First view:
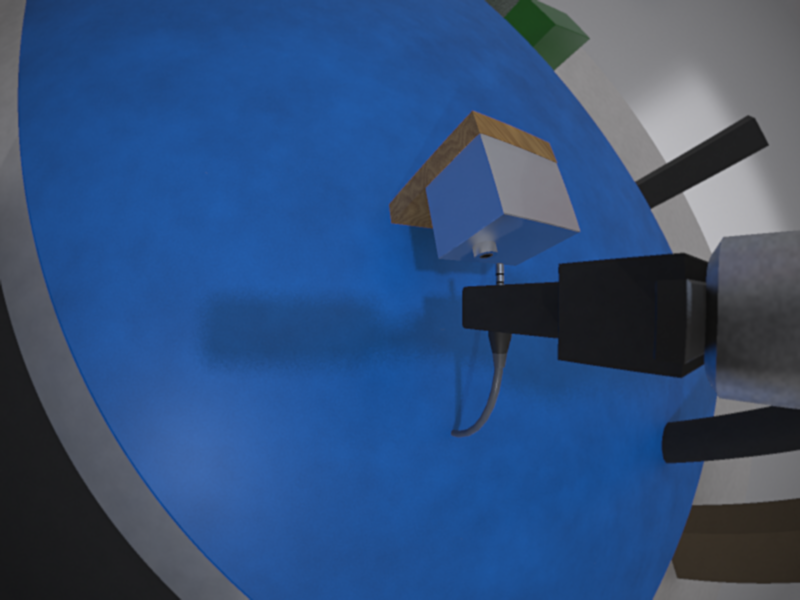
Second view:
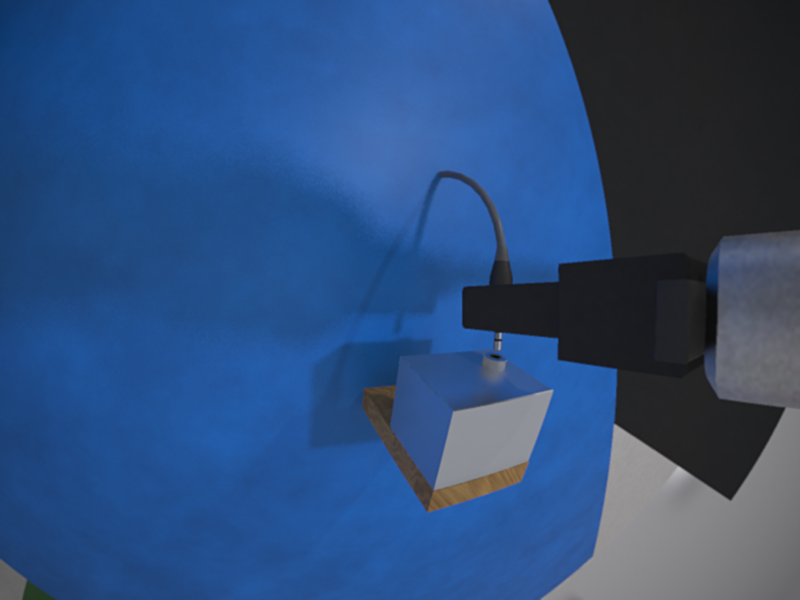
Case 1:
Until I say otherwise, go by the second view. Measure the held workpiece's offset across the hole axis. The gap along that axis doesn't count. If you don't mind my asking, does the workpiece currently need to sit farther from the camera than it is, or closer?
farther
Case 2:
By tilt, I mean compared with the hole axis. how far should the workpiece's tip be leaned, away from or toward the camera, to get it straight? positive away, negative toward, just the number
+11°
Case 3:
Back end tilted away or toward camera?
away
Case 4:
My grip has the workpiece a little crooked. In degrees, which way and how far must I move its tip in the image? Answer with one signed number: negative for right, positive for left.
9°
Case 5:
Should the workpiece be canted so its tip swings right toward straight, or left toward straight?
Left
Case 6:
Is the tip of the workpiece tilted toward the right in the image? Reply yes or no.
yes
